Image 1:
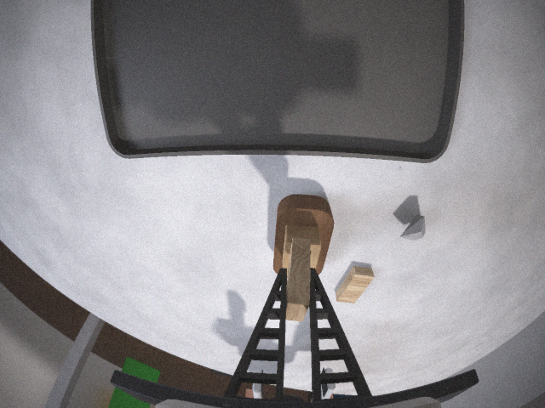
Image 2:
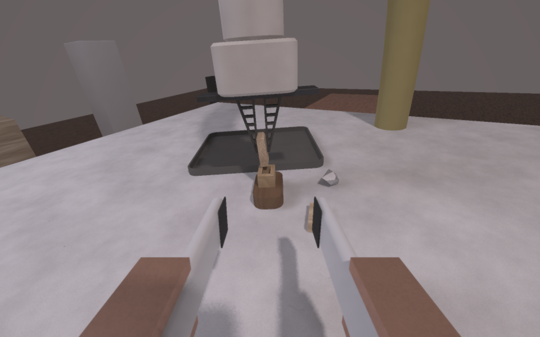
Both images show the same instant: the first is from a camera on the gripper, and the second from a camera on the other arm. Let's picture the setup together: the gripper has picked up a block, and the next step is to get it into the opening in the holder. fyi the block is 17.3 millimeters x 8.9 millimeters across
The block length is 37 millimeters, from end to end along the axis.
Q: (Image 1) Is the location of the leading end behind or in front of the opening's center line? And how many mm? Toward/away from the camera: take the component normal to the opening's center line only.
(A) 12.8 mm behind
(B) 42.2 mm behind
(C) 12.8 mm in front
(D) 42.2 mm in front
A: C
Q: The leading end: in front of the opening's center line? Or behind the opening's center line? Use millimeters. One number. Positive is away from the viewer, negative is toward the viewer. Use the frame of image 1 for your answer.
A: -12.8
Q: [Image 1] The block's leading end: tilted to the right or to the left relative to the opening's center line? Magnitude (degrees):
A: 3° right
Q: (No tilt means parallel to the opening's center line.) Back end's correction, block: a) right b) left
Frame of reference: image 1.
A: a
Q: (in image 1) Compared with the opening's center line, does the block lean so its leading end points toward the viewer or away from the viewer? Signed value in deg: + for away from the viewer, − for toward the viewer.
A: -6
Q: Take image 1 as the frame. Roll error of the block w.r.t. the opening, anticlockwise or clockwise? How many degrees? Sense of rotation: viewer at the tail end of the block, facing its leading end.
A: 1° clockwise
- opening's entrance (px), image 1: (300, 261)
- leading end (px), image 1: (299, 249)
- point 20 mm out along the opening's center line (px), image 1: (301, 289)
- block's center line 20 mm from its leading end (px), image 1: (297, 280)
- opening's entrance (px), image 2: (266, 169)
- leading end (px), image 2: (264, 162)
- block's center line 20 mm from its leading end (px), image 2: (262, 148)
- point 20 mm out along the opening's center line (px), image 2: (265, 154)
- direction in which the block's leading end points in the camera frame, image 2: [0.11, 0.83, 0.55]
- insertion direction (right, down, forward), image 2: [0.06, 0.88, 0.46]
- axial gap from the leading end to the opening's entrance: 2.9 mm
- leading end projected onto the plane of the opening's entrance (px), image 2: (265, 165)
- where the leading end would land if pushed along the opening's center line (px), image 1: (299, 245)
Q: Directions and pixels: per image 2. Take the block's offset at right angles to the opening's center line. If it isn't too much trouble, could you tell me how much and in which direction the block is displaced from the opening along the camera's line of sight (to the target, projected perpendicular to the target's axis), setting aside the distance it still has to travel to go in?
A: 12.7 mm away from the camera
